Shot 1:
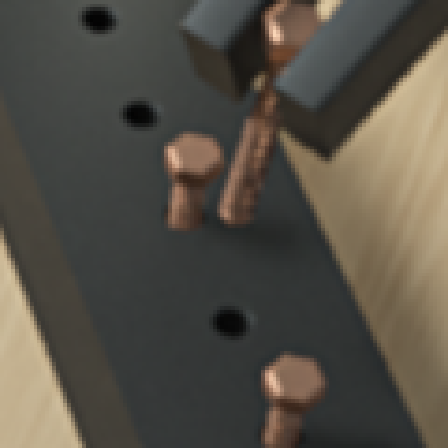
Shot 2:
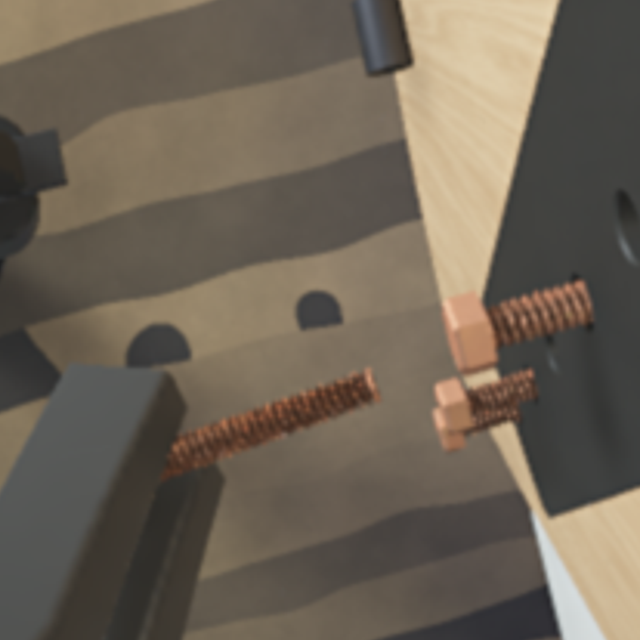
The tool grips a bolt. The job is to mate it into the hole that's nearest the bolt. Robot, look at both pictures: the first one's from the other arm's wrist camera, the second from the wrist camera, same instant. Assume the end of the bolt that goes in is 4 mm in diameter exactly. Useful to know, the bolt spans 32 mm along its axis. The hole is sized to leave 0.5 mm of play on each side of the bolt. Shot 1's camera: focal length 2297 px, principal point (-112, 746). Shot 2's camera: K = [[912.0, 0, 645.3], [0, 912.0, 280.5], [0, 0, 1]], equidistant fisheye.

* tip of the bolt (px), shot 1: (237, 211)
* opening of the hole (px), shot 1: (232, 322)
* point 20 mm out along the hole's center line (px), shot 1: (254, 215)
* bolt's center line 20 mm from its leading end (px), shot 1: (273, 99)
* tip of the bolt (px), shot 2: (375, 385)
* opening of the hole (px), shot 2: (551, 351)
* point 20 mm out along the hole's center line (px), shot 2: (370, 403)
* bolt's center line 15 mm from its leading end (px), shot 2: (240, 433)
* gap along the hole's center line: 19.0 mm
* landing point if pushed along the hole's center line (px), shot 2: (550, 335)
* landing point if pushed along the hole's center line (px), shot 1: (217, 313)
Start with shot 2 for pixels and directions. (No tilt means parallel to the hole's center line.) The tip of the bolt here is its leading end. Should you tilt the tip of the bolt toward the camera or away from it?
away
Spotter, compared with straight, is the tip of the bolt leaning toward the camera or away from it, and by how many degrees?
Toward the camera, 4°
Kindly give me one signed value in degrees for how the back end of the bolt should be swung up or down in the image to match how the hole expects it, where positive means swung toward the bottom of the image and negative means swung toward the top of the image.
-4°
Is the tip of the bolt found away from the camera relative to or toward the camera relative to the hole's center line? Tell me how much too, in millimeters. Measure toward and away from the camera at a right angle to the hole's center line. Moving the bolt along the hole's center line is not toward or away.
toward, 1.7 mm
